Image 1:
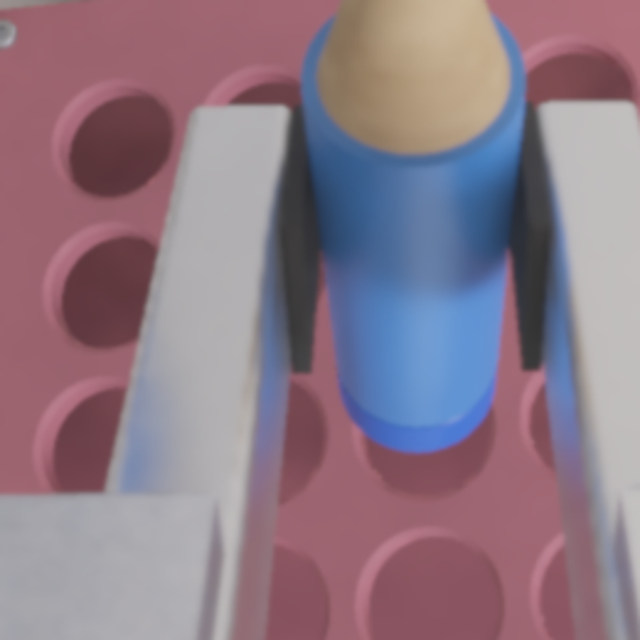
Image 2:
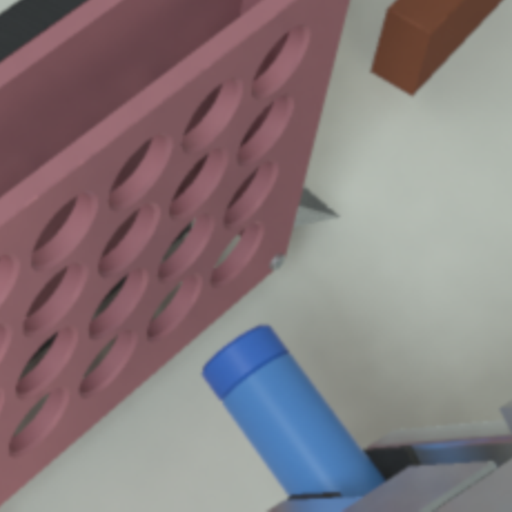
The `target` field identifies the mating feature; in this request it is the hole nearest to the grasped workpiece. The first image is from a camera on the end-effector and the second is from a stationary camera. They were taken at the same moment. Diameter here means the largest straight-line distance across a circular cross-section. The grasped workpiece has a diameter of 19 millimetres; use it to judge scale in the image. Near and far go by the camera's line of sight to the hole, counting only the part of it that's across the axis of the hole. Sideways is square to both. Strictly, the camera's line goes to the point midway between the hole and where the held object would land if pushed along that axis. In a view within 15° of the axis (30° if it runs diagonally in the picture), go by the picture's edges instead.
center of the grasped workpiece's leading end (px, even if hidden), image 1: [416, 381]
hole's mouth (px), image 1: [423, 427]
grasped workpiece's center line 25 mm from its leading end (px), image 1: [415, 282]
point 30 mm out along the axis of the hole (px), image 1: [385, 391]
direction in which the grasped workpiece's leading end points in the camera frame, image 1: [0.00, 0.55, 0.84]
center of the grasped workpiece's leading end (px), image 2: [233, 347]
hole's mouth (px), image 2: [129, 240]
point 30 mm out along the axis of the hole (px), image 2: [228, 318]
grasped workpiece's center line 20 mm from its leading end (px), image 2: [288, 422]
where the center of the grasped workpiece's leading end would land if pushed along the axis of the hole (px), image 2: [114, 252]
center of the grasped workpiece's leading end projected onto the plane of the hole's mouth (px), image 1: [457, 425]
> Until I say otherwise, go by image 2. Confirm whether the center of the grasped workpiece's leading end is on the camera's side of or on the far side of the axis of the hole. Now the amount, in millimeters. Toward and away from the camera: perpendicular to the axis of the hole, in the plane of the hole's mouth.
camera's side, 3 mm
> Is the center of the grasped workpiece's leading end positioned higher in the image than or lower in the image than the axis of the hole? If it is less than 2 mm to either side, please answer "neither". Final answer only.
lower
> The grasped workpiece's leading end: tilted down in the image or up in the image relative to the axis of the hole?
up
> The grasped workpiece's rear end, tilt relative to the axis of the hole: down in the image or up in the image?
down
